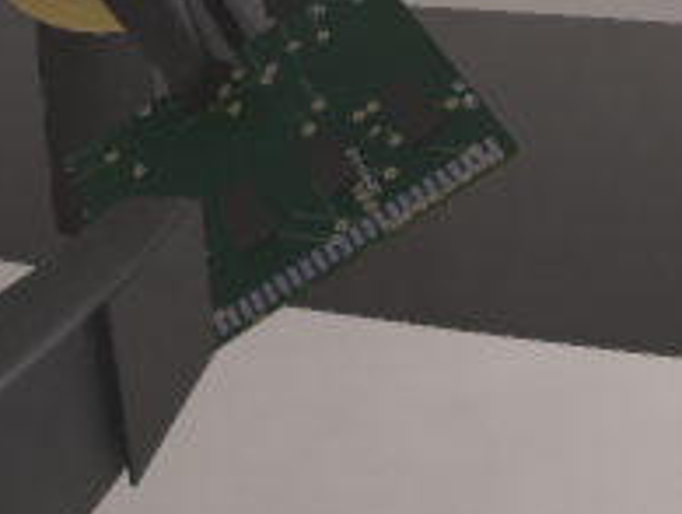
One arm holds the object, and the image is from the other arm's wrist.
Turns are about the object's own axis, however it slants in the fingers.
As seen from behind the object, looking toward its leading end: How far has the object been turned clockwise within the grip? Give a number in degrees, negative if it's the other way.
-30

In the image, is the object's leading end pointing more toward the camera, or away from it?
Toward

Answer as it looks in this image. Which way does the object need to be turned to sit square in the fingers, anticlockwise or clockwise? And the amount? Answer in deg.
Anticlockwise, 30°

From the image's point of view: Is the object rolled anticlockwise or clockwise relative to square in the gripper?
Clockwise
